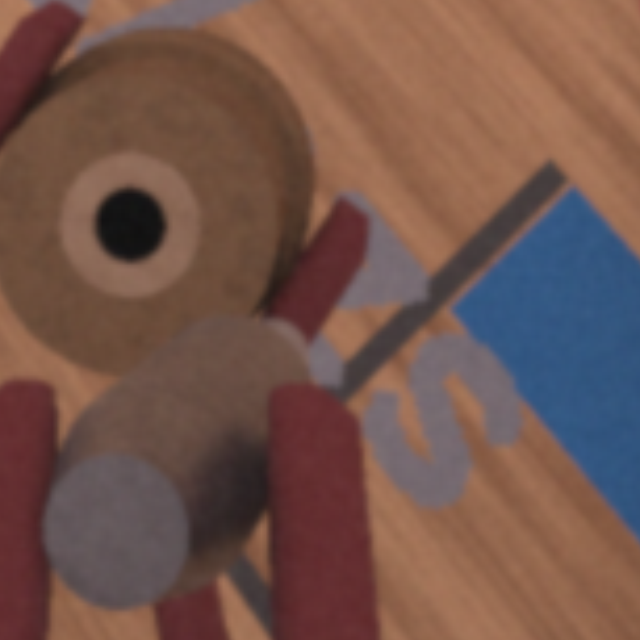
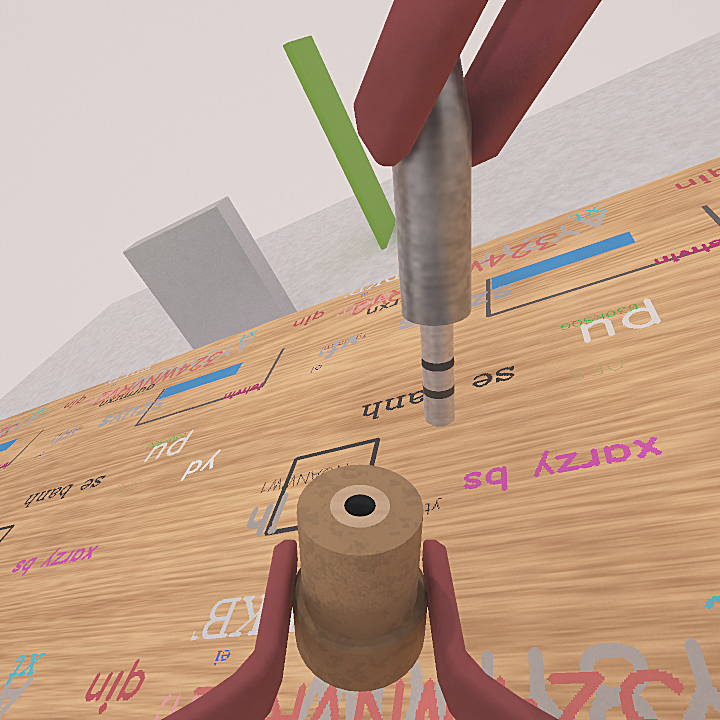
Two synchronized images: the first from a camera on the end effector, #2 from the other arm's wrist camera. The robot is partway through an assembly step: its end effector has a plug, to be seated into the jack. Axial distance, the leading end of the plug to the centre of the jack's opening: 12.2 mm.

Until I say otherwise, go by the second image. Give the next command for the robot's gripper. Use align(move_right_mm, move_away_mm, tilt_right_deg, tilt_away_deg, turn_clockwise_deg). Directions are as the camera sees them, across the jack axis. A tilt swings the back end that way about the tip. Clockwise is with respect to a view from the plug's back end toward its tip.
align(-9.1, -1.8, 6, 1, 0)
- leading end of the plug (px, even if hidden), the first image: (274, 355)
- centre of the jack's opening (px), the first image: (130, 224)
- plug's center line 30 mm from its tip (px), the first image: (164, 477)
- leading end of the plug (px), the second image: (439, 420)
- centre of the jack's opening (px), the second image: (360, 505)
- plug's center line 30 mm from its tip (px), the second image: (430, 147)
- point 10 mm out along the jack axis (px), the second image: (360, 441)
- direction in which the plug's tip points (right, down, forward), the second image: [0.10, 0.87, 0.48]
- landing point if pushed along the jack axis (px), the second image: (433, 500)
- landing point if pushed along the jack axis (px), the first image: (284, 311)

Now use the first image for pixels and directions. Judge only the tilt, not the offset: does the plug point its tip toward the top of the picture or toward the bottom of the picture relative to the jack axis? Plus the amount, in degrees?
down, 2.6°
